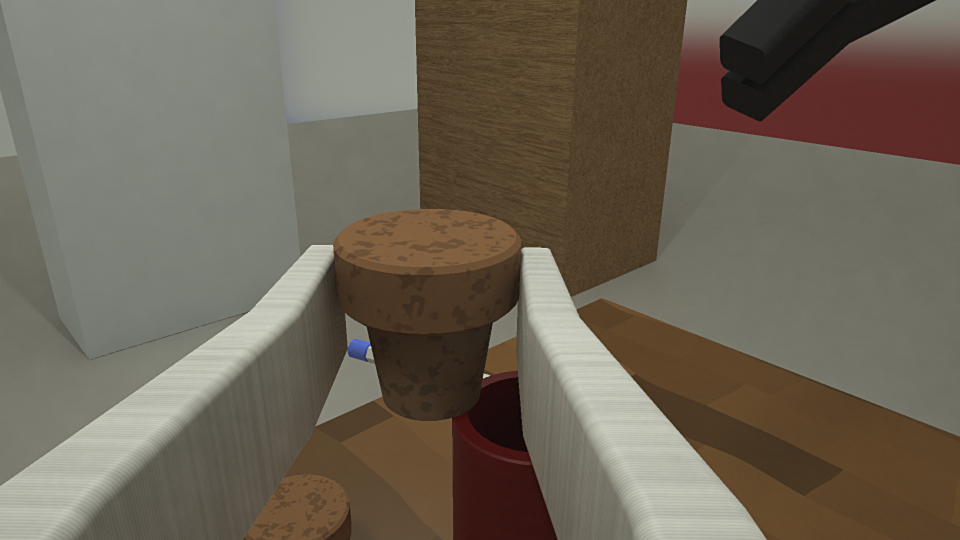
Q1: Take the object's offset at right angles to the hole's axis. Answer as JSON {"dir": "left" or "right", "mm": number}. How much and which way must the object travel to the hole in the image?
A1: {"dir": "right", "mm": 20.5}

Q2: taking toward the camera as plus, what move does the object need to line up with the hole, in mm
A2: +6.1 mm
